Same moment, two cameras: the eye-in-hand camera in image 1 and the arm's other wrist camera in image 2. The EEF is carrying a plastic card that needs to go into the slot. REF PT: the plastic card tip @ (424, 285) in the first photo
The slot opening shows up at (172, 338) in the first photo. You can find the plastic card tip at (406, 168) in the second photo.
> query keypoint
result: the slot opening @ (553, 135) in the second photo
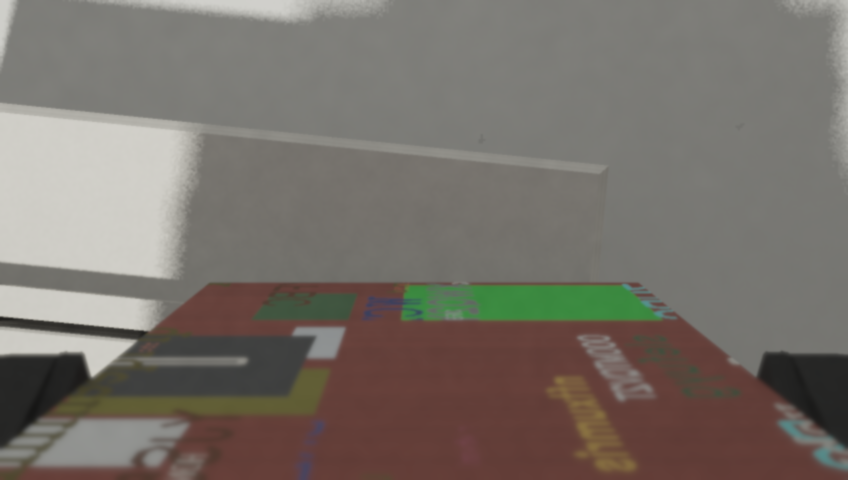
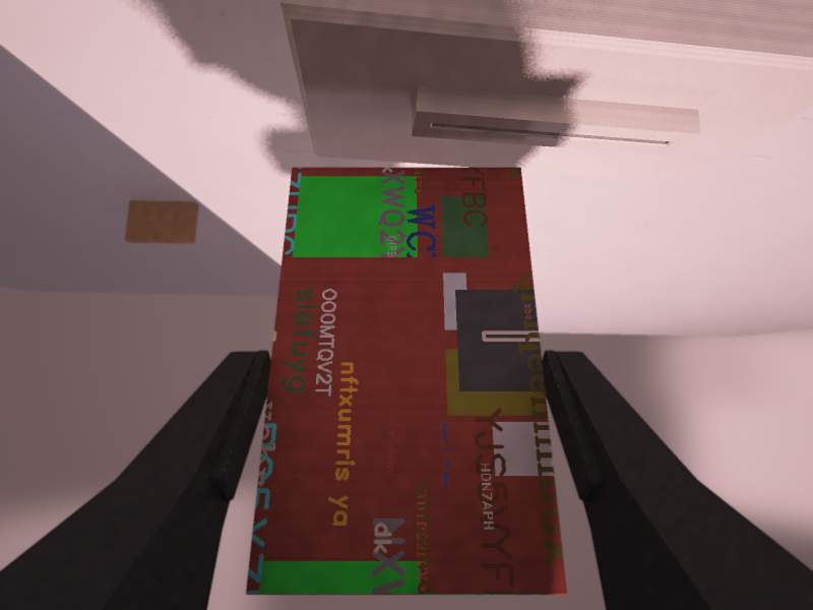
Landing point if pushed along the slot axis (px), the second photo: (406, 148)

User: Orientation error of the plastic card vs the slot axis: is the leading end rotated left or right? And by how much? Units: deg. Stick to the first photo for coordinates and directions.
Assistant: 1 degree right
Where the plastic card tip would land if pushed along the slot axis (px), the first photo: (423, 285)
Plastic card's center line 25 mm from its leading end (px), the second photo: (406, 264)
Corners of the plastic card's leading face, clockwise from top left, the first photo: (221, 281), (626, 281), (626, 289), (221, 289)

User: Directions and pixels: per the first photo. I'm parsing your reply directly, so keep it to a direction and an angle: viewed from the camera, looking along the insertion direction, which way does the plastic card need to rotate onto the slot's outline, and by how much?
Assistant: clockwise 6°
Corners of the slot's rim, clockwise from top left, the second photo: (437, 124), (666, 142), (662, 145), (435, 127)
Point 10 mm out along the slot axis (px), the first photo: (154, 342)

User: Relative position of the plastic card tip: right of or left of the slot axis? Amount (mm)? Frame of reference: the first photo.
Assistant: 32.6 mm right

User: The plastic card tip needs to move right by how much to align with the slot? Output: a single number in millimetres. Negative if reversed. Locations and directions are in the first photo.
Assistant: -32.6
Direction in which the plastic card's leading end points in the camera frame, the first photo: [0.00, -0.13, 0.99]

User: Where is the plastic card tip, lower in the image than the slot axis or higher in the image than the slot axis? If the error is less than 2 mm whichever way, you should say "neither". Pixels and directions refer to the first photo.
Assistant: Higher

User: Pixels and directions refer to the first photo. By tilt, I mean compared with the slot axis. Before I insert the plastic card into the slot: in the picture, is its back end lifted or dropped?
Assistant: Dropped
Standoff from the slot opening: 5.0 mm
